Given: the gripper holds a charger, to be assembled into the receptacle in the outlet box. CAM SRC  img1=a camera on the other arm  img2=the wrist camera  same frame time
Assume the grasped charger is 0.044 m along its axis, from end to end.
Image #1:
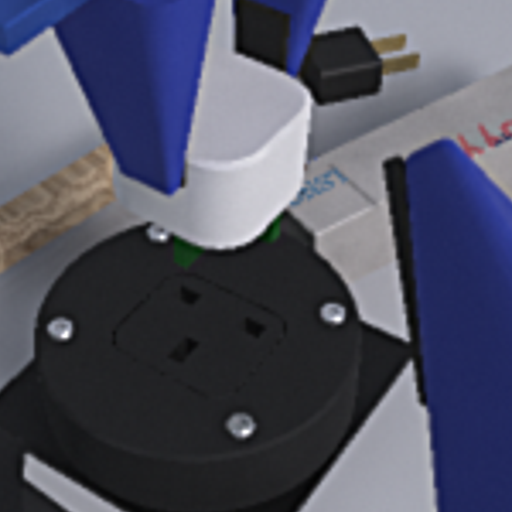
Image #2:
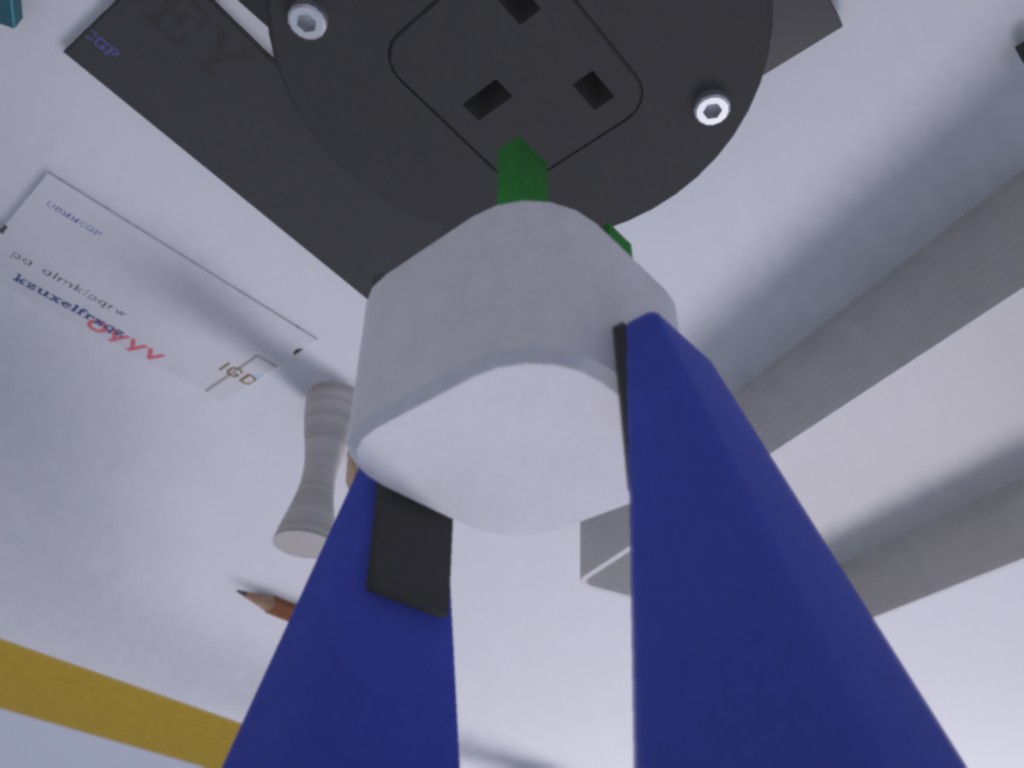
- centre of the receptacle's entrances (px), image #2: [517, 78]
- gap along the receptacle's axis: 37.3 mm
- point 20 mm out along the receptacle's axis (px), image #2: [511, 145]
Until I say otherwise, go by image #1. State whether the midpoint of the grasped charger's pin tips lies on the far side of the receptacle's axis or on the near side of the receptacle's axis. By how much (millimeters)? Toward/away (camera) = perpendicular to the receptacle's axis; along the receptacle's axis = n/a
2.2 mm to the near side
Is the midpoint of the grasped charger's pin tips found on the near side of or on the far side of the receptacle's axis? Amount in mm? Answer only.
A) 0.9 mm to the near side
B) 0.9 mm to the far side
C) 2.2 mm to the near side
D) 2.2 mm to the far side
C
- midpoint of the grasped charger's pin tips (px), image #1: [206, 239]
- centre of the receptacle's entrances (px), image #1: [199, 332]
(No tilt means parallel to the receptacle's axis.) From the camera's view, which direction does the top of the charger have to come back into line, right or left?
Left
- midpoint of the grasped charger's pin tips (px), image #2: [521, 227]
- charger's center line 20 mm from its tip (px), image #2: [522, 323]
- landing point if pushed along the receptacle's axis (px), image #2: [530, 91]
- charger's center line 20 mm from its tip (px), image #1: [208, 179]
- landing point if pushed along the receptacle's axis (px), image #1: [210, 337]
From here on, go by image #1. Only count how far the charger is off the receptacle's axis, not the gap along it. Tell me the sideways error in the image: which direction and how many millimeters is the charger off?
Right, 3.0 mm
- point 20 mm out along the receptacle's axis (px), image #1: [196, 281]
